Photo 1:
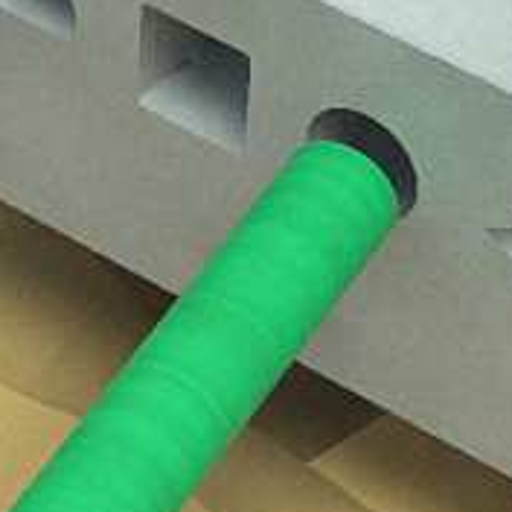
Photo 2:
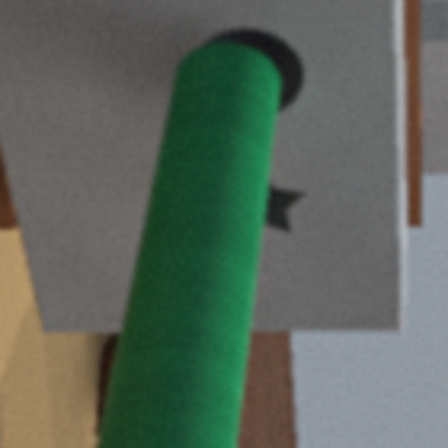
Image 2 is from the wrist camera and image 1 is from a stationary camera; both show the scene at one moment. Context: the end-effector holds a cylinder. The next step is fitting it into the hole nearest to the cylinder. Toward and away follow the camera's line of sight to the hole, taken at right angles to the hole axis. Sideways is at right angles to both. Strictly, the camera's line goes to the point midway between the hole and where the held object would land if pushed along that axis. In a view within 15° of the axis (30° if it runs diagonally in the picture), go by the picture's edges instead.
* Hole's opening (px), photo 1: [361, 165]
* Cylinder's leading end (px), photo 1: [342, 192]
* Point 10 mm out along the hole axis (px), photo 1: [310, 214]
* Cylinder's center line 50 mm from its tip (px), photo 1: [119, 479]
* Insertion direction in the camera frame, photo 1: [0.61, -0.60, 0.52]
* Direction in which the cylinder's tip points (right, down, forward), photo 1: [0.52, -0.65, 0.56]
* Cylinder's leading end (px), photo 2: [227, 81]
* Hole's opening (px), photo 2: [248, 74]
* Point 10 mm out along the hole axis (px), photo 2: [239, 120]
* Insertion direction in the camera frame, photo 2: [-0.01, -0.55, 0.83]
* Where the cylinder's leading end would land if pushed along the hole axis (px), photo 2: [229, 70]
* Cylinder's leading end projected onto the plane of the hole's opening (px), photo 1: [354, 179]

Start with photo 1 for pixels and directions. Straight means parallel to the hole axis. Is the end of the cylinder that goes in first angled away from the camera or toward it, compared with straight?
away

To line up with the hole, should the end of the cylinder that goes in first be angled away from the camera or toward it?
toward

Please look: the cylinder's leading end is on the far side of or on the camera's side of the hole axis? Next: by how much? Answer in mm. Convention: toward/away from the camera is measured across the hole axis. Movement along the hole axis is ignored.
Far side, 2.4 mm

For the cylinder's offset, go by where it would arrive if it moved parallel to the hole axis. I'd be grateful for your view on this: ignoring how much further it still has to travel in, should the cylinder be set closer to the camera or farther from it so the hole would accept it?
closer

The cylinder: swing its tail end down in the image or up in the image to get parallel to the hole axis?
Up

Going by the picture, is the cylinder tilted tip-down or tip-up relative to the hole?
tip-up
